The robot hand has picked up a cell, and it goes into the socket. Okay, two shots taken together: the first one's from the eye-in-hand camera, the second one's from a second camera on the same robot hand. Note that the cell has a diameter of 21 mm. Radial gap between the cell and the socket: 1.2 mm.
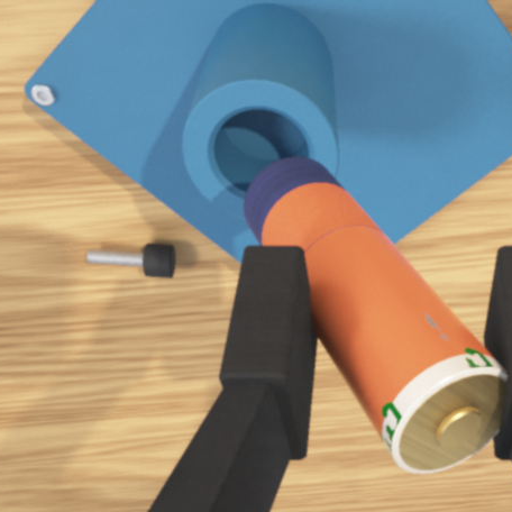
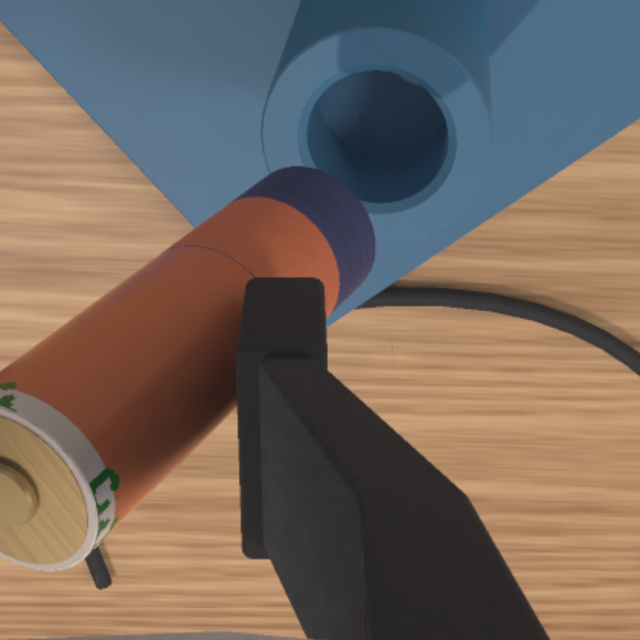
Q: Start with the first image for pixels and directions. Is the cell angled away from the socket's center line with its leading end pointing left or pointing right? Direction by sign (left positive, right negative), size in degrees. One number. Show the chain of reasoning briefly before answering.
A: Leading end at [290, 201]
50 mm back along its center line: [395, 341]
If it were straight, that would be at [284, 362]
The difference has a component of 109.3 px right
At about 6.13 px/mm, that's 109.3 / 6.13 = 17.8 mm
Its rear end leans asin(17.8 / 50) = 21° that way, so its leading end points left
Final answer: +21
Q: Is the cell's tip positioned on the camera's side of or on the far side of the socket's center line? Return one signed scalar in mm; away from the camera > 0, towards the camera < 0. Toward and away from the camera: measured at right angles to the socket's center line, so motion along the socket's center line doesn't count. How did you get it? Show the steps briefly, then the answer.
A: The first image: leading end at [290, 201], socket at [261, 157]
The second image: leading end at [312, 232], socket at [377, 141]
Let g be the gap along the axis, d the offset away from the first image's camera, and s the offset to the right in the first image
s ≈ 7.3 mm
In the first image it looks 8.2 mm out along the axis: 0.45 g + 0.89 d - 0.04 s = 8.2
In the second image it looks 14.6 mm out along the axis: 0.38 g - 0.92 d - 0.07 s = 14.6
Solving: g = 28.3 mm, d = -4.8 mm
Final answer: -4.8
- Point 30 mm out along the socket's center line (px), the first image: [254, 221]
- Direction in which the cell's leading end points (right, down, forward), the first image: [-0.46, -0.59, 0.66]
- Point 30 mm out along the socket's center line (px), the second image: [366, 220]
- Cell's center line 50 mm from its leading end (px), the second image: [118, 397]
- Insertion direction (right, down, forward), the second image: [-0.02, -0.53, 0.85]
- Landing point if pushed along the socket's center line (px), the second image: [328, 157]
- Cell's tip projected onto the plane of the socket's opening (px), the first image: [293, 143]
